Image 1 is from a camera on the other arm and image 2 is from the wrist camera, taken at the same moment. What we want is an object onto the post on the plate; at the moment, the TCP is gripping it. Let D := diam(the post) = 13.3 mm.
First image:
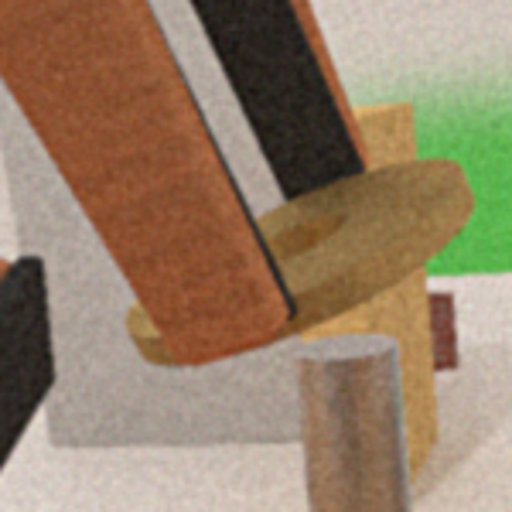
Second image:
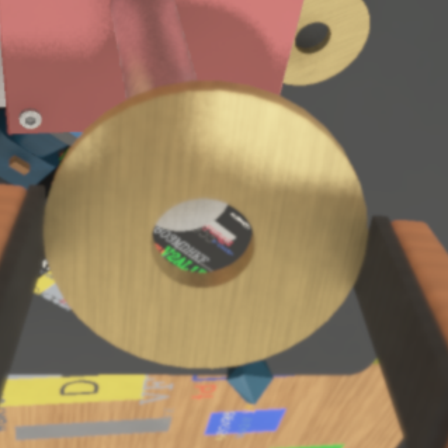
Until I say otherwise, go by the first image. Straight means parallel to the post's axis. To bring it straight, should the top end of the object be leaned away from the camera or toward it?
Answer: Lean it 7 degrees away from the camera.
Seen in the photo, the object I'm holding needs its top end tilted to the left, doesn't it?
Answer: No
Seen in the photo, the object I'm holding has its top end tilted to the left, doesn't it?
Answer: Yes
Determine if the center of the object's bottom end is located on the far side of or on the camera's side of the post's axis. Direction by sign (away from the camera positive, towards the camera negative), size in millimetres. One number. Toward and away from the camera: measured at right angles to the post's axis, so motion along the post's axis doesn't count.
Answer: 1
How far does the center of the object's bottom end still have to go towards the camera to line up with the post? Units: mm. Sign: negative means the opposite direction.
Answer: 1
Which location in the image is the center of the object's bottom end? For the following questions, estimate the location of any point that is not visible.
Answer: (306, 271)
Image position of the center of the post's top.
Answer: (344, 346)
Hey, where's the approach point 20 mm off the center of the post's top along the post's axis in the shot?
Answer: (328, 184)
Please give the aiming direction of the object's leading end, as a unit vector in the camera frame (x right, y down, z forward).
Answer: [0.39, 0.85, 0.36]
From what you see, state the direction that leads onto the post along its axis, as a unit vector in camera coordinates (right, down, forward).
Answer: [0.08, 0.96, 0.25]
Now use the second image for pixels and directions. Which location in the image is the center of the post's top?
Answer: (187, 202)
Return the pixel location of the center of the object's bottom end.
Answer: (202, 230)
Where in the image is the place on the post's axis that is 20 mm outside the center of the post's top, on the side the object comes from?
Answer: (210, 304)
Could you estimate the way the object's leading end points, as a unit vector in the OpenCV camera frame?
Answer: [0.07, -0.52, 0.85]
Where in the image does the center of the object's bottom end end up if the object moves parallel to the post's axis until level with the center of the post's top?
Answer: (191, 184)
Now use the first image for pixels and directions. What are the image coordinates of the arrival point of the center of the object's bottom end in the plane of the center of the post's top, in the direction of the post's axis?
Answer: (314, 347)
